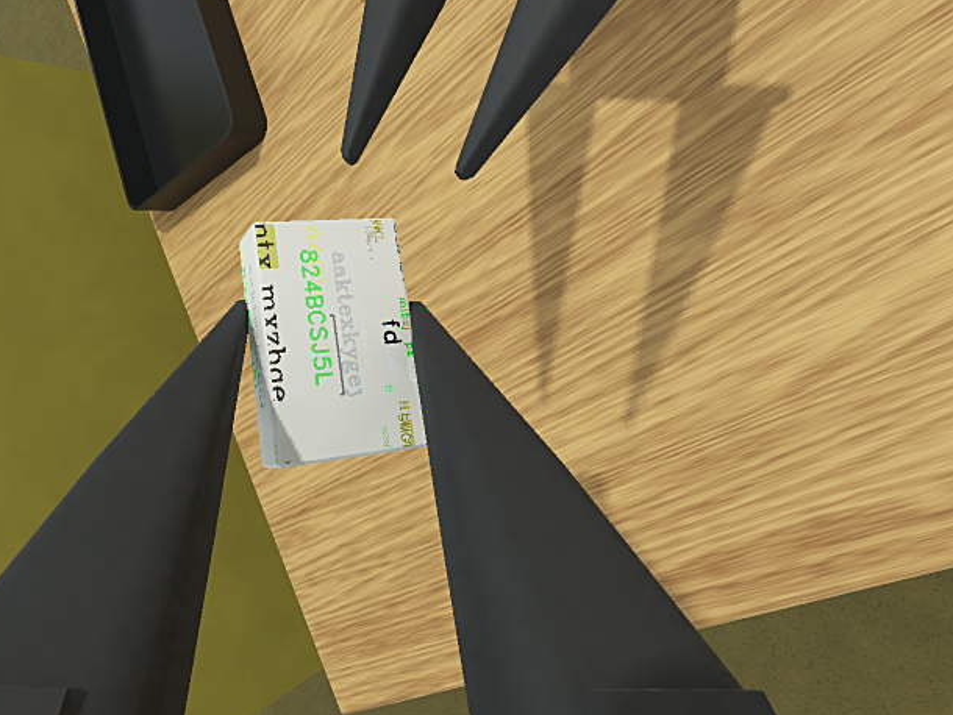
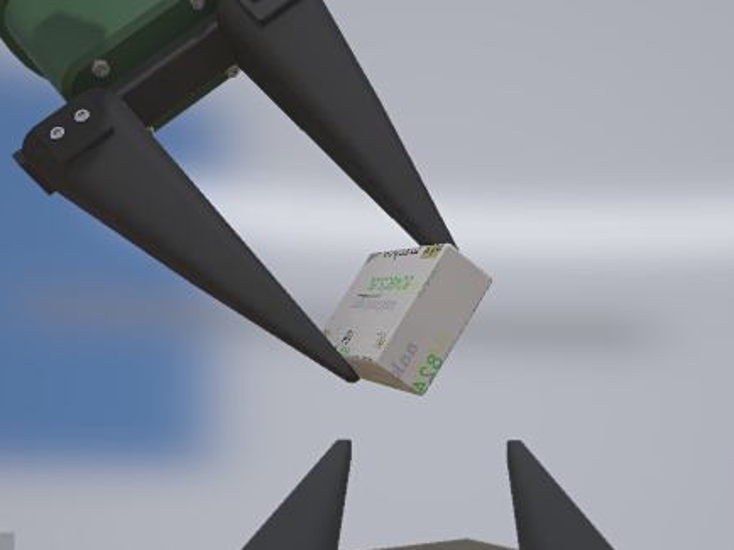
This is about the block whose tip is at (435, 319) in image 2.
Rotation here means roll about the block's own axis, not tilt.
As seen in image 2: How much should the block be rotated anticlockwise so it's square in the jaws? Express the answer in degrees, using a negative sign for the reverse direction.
-18.0
